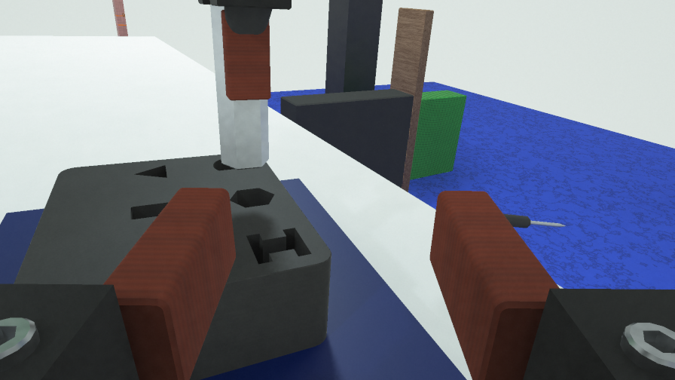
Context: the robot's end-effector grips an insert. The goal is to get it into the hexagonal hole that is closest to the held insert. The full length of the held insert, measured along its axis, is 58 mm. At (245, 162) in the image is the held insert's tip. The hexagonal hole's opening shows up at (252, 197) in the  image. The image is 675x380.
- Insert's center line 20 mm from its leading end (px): (243, 112)
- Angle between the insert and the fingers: 0 degrees
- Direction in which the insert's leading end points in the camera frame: [-0.05, 0.91, 0.40]
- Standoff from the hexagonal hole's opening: 17 mm
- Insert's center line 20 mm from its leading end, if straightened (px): (243, 112)
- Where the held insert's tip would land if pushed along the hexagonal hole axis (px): (247, 199)

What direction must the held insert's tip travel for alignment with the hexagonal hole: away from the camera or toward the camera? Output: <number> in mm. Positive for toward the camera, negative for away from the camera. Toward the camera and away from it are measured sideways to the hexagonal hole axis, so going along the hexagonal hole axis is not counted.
-2

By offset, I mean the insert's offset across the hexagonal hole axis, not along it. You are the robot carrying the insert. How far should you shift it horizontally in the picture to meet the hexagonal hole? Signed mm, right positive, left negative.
+2 mm
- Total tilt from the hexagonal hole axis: 1 degree
